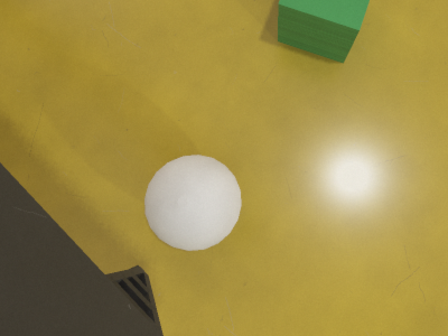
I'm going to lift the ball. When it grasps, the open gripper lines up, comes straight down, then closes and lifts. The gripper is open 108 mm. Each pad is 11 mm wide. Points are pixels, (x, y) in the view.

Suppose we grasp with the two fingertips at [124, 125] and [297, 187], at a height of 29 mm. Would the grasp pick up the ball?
No
